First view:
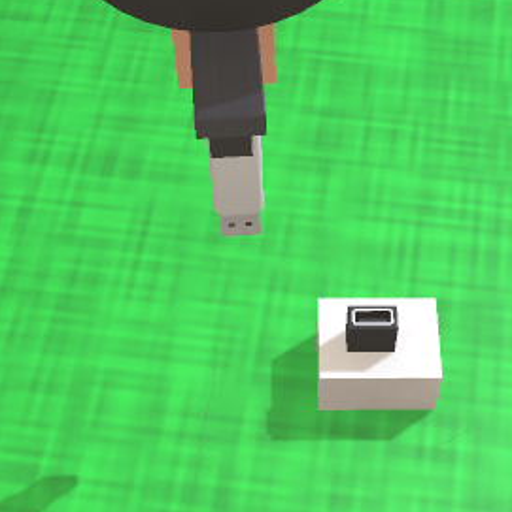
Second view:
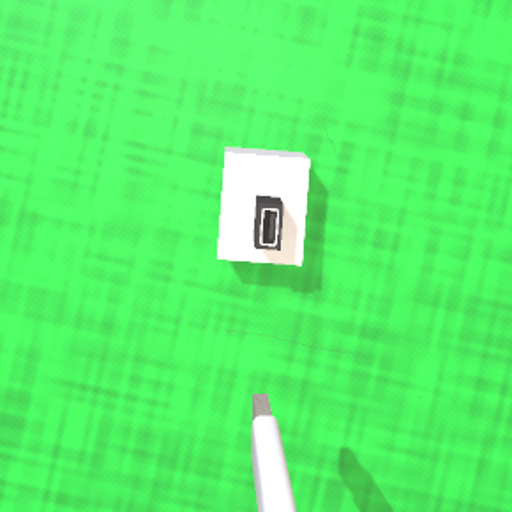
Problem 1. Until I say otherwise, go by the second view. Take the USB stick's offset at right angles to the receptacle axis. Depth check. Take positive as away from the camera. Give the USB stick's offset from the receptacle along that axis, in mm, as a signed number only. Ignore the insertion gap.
+41.7

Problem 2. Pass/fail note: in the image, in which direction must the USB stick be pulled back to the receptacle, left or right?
Right

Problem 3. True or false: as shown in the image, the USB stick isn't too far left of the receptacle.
False

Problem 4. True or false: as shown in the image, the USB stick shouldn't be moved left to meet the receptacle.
True

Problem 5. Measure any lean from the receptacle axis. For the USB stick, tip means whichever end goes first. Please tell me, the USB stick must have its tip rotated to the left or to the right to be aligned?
To the right.

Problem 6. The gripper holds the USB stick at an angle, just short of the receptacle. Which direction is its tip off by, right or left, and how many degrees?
Left, 2.5 degrees
